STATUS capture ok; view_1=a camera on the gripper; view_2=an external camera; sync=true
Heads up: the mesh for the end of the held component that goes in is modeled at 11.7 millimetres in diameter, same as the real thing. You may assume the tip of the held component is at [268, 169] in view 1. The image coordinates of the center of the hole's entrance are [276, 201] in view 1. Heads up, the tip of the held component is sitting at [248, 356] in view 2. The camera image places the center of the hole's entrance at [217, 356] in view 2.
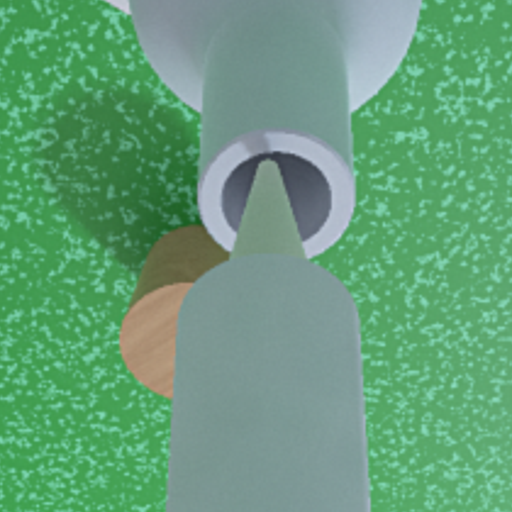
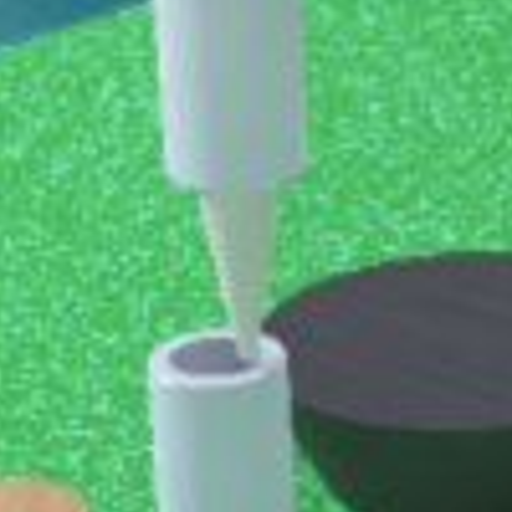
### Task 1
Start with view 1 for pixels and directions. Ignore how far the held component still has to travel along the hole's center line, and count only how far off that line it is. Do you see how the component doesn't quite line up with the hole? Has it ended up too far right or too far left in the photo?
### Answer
It's ended up too far left.

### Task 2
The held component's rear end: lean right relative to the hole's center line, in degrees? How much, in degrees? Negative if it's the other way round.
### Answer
0.0

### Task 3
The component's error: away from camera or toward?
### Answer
Toward the camera.

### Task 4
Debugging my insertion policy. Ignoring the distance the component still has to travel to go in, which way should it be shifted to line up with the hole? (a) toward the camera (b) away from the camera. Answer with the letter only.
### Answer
b
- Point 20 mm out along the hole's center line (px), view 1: [277, 313]
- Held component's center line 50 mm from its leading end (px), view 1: [268, 491]
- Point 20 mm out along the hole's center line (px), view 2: [208, 218]
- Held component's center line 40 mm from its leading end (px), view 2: [232, 73]
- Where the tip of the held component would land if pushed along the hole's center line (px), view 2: [248, 364]
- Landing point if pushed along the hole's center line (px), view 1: [268, 163]

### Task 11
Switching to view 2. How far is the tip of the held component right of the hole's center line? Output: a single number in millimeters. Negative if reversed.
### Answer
4.2
